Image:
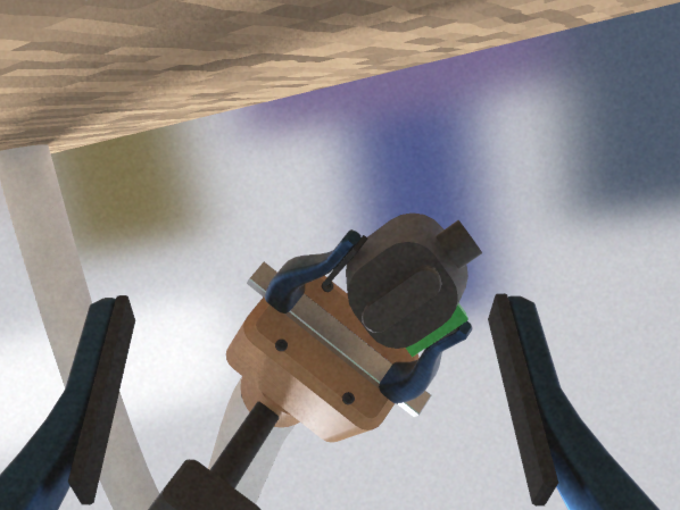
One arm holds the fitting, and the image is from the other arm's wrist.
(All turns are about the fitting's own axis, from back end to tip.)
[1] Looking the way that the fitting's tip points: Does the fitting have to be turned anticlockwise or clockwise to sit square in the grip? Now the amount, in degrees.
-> 14.6° clockwise
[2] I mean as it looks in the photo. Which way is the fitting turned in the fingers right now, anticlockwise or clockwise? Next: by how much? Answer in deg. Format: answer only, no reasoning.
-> 14.6° clockwise
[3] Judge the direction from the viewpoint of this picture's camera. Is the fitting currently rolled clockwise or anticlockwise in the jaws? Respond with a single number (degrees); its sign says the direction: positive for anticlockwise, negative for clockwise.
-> -14.6
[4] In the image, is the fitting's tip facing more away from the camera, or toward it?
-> toward
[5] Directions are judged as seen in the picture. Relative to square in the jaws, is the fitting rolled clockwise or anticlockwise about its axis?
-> clockwise
